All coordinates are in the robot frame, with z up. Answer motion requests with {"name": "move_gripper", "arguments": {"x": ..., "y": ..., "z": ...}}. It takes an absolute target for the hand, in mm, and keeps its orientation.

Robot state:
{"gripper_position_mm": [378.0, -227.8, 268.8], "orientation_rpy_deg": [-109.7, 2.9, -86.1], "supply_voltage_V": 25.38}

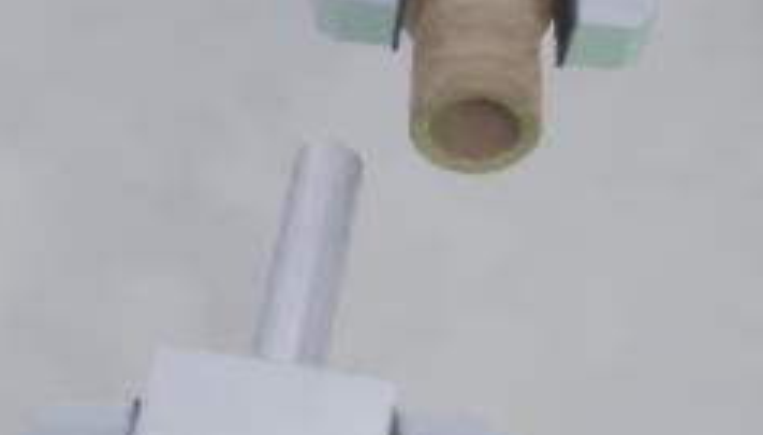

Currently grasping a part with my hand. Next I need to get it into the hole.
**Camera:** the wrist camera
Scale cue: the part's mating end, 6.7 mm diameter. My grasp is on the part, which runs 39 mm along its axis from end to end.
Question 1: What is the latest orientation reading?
[-109.7, 2.9, -86.1]
